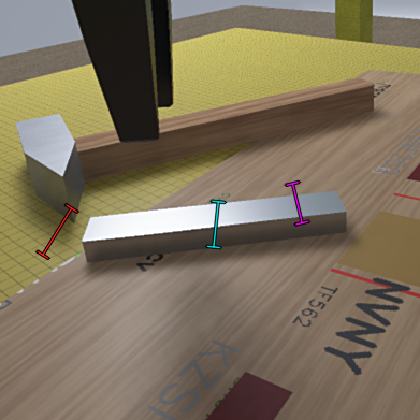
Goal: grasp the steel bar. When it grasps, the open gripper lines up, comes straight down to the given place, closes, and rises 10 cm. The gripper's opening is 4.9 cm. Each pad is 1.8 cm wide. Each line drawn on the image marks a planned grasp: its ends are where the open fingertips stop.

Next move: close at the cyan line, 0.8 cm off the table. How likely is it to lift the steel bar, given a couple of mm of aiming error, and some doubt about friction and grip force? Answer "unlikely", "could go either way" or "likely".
likely
